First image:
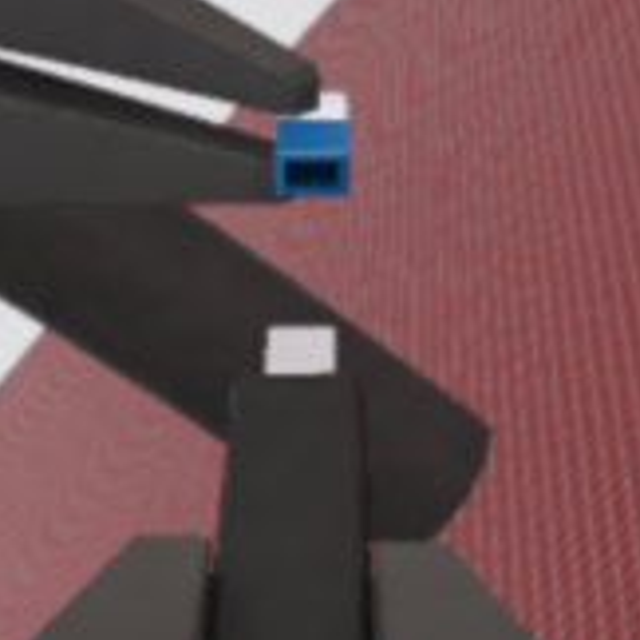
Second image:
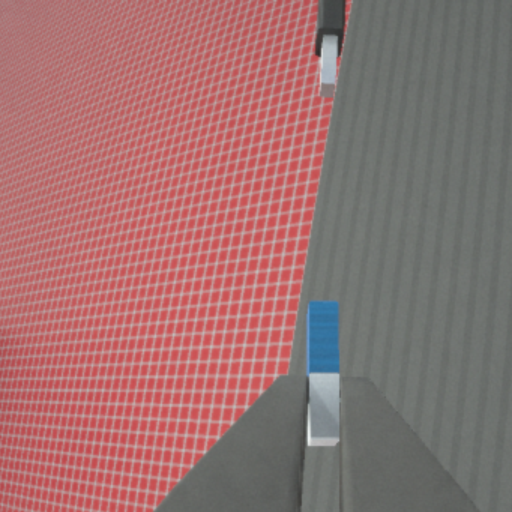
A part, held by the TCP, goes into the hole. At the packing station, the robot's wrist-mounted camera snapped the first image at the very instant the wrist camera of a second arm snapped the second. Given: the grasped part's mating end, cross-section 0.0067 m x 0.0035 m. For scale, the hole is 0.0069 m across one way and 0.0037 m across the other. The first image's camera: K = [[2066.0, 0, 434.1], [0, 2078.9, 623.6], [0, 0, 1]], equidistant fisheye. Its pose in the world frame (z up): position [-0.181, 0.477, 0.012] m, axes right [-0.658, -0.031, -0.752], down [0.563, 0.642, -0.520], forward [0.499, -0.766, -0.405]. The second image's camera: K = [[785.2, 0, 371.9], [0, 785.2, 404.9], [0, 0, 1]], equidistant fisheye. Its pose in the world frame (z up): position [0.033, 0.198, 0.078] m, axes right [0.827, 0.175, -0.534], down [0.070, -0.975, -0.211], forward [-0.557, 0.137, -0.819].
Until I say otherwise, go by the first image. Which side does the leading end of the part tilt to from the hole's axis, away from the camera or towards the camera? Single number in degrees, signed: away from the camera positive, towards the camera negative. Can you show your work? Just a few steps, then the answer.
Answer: If it were straight, the part would be seen about 21° from end-on
It's seen about 23° from end-on
Its rear end leans 23 - 21 = 2° away from the camera, so its leading end points towards the camera
Answer: -2
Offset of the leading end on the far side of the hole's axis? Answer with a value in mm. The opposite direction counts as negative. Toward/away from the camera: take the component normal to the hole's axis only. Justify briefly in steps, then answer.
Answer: The first image: leading end at (302, 343), hole at (312, 175)
The second image: leading end at (327, 90), hole at (322, 307)
Let g be the gap along the axis, d the offset away from the first image's camera, and s the offset to the right in the first image
s ≈ -1.4 mm
In the first image it looks 17.3 mm out along the axis: 0.29 g + 0.96 d + 0.01 s = 17.3
In the second image it looks 53.9 mm out along the axis: 0.95 g - 0.03 d - 0.32 s = 53.9
Solving: g = 56.3 mm, d = 1.0 mm
Answer: 1.0
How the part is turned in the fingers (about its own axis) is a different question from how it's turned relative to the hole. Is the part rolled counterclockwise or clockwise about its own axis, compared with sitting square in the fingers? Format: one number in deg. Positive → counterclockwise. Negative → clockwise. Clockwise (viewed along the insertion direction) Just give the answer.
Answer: 3
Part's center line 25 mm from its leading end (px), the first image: (297, 451)
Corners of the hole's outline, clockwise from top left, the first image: (285, 161), (339, 160), (339, 188), (285, 189)
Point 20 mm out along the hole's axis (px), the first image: (313, 223)
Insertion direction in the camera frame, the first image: [-0.06, -0.49, 0.87]
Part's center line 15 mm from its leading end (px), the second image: (329, 42)
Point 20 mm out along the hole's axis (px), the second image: (321, 224)
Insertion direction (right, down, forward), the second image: [0.02, 0.98, -0.20]
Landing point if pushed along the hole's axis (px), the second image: (327, 305)
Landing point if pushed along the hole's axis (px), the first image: (301, 183)
